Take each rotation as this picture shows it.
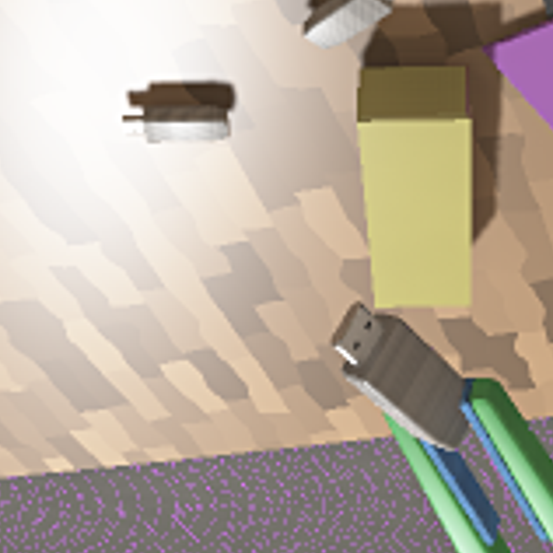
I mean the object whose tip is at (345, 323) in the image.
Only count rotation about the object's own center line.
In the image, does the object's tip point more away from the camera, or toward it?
toward
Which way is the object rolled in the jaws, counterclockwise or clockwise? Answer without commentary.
clockwise
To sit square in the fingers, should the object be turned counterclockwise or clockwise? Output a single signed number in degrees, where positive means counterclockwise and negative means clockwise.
25
